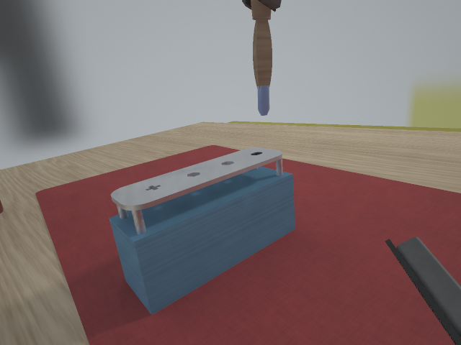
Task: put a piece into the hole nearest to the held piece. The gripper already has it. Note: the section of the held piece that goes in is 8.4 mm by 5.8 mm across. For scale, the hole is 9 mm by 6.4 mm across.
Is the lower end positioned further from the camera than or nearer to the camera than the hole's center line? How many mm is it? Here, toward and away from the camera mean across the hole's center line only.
Can't tell exactly from this view: probably between 8 mm nearer and 5 mm further. A closer look or another angle would help.

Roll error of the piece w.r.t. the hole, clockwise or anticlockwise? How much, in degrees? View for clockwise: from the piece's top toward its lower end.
Hard to tell from this view: somewhere between 25 degrees clockwise and 15 degrees anticlockwise. I'd look again from closer, or from another side.

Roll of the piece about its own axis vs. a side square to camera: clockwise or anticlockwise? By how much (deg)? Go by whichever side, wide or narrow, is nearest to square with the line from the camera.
Unclear from this view: probably between 5 degrees anticlockwise and 44 degrees anticlockwise. I'd look again from closer, or from another side.

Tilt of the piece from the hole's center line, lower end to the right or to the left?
left

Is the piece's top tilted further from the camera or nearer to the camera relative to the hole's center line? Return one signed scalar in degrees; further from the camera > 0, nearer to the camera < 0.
1

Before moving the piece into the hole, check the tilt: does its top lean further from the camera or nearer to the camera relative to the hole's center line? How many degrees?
1 degree further

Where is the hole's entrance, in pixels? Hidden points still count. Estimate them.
[256, 153]

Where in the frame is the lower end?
[263, 115]

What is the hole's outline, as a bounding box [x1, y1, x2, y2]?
[251, 152, 262, 155]

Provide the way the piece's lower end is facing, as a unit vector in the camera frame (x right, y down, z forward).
[0.06, 0.95, 0.30]

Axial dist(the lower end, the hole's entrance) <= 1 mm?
no

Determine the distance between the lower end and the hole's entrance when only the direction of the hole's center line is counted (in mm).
29

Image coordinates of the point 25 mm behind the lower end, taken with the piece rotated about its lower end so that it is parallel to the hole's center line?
[261, 78]

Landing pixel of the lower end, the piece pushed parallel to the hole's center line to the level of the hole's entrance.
[266, 154]
